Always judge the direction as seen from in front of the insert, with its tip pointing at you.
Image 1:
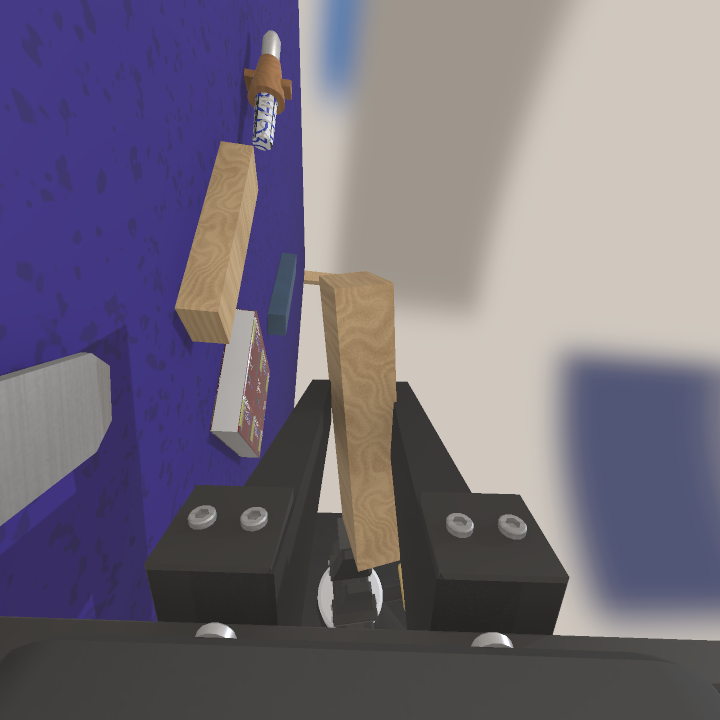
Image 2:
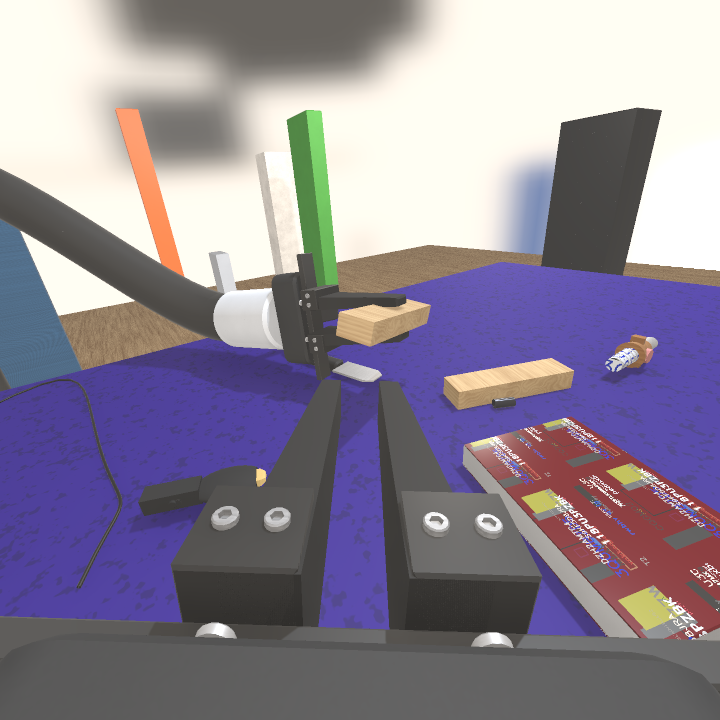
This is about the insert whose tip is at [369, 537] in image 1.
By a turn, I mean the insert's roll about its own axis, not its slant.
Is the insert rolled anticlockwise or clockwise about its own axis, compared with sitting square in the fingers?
Clockwise
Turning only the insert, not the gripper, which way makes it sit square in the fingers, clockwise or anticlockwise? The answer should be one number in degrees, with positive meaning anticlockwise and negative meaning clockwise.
15
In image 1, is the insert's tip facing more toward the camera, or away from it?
Away
